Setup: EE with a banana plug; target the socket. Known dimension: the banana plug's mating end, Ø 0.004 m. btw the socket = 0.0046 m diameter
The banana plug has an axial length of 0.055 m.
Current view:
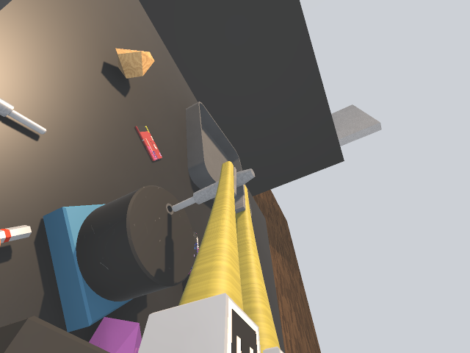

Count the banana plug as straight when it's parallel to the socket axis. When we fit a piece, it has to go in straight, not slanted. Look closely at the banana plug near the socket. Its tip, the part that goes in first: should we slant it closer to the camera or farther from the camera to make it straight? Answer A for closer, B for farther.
A
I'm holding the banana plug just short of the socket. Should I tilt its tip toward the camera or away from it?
Toward the camera.
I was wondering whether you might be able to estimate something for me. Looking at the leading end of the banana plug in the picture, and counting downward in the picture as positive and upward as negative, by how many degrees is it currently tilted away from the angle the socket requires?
+2.0°
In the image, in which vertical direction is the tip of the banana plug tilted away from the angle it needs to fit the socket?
Down
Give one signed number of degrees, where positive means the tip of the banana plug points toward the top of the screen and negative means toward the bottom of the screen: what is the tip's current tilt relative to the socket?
-2.0
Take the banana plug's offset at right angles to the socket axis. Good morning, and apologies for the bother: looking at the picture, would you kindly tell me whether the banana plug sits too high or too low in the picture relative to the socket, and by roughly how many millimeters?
Too low, by 1.0 mm
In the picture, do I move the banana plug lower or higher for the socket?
Move it higher in the picture.
